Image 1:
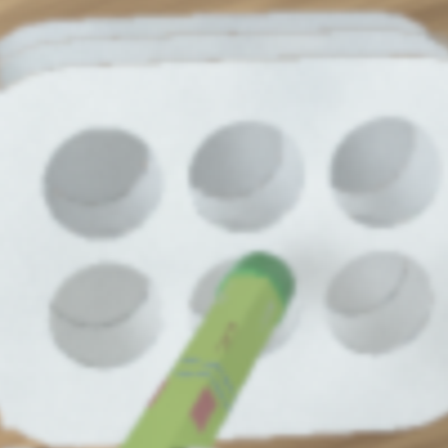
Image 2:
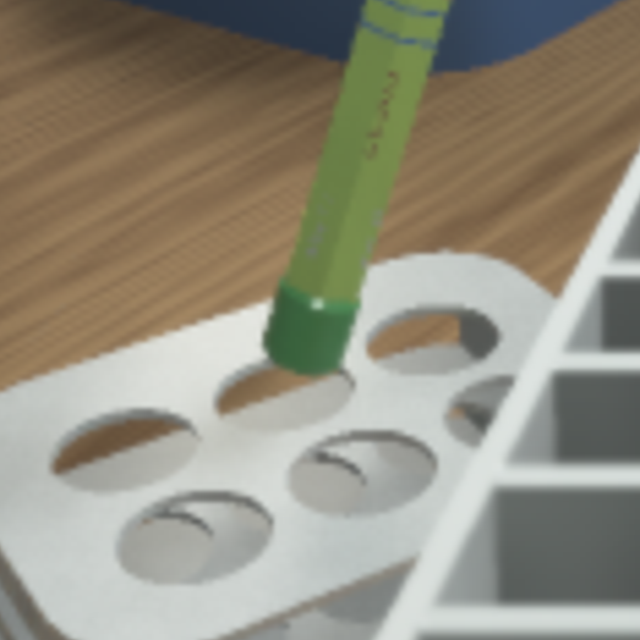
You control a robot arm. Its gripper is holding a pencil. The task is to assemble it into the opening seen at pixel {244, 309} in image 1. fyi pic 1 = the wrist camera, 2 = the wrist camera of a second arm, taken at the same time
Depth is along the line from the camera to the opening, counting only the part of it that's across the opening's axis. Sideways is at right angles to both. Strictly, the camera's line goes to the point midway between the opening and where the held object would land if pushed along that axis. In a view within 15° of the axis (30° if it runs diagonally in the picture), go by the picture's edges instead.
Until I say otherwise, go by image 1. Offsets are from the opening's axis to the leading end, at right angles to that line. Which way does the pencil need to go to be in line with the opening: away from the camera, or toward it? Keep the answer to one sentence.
It needs to go away from the camera.

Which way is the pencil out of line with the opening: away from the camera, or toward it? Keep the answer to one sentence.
It is out of line toward the camera.

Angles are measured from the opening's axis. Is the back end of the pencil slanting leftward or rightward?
It slants leftward.

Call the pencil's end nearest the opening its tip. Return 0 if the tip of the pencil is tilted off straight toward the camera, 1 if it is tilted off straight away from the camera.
1

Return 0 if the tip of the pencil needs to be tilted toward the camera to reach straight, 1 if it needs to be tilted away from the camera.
0

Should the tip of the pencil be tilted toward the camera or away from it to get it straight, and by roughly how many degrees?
Toward the camera, 13°

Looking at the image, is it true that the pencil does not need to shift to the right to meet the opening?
Yes

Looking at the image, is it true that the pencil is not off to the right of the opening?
No

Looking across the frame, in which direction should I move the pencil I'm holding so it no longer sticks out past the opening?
To the left.
